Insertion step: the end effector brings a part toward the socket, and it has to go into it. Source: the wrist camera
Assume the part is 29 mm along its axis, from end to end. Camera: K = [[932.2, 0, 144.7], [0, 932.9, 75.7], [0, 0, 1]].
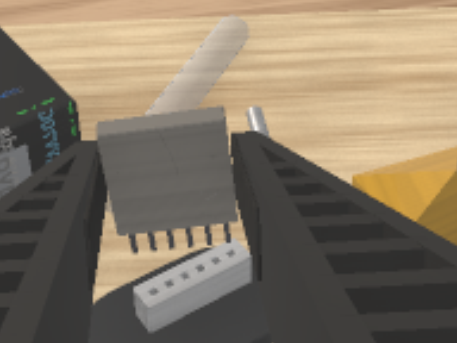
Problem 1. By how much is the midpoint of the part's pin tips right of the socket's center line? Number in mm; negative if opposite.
-1.9

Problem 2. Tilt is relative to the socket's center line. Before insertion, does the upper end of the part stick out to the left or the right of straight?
left

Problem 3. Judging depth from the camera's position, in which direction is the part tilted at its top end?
Away from the camera's position

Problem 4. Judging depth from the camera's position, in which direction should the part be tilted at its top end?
Toward the camera's position

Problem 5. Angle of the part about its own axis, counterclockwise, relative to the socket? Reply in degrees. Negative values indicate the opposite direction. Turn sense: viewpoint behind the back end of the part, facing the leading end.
-29.4

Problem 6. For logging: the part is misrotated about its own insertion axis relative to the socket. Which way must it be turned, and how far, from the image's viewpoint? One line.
counterclockwise 29.4 degrees

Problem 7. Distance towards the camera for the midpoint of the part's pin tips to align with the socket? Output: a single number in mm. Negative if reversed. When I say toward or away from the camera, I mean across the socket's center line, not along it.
0.4
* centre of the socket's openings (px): (193, 271)
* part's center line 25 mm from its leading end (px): (163, 139)
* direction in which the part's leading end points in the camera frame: [0.14, 0.83, 0.54]
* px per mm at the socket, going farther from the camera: 4.0
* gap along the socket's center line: 6.5 mm
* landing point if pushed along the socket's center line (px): (182, 270)
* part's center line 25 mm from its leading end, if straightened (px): (176, 143)
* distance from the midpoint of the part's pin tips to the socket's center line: 2.0 mm
